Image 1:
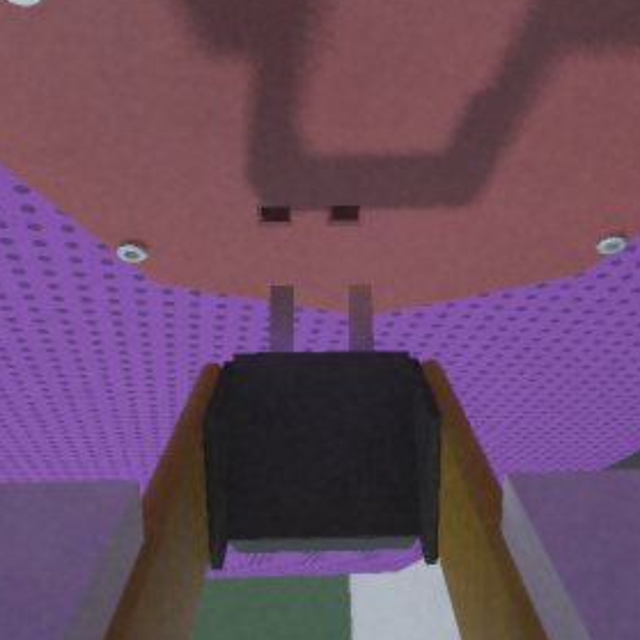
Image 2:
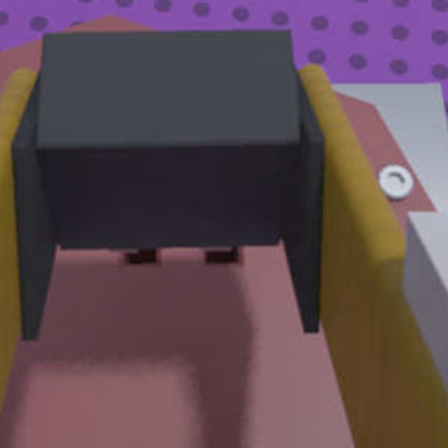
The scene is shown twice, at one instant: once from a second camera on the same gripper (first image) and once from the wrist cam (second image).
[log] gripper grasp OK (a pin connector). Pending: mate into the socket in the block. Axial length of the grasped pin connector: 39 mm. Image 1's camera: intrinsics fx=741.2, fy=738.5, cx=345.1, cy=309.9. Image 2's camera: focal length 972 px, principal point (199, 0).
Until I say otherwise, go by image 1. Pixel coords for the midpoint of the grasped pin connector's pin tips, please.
(320, 290)
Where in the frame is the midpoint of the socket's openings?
(310, 216)
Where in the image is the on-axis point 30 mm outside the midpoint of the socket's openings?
(315, 378)
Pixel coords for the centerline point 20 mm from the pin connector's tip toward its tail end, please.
(322, 413)
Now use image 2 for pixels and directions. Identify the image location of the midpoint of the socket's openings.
(180, 245)
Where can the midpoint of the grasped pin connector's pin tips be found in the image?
(170, 238)
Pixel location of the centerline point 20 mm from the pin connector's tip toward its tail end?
(169, 169)
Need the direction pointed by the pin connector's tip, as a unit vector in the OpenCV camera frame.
[-0.02, 0.59, 0.81]
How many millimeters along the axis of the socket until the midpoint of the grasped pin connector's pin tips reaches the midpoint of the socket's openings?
17 mm
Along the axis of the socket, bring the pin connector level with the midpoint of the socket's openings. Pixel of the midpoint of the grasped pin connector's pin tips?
(173, 281)
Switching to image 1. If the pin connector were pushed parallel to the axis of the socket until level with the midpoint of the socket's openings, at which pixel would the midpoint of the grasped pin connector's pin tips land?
(317, 199)
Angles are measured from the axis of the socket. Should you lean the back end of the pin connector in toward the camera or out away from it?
toward
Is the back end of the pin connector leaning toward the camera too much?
No
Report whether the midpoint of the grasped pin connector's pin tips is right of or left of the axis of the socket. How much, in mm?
1 mm right
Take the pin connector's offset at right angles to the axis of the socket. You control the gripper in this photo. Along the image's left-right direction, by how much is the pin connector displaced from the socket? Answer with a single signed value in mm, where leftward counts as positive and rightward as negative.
-1 mm
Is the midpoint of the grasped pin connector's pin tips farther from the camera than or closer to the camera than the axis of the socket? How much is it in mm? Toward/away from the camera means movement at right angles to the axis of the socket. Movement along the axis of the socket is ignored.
5 mm closer
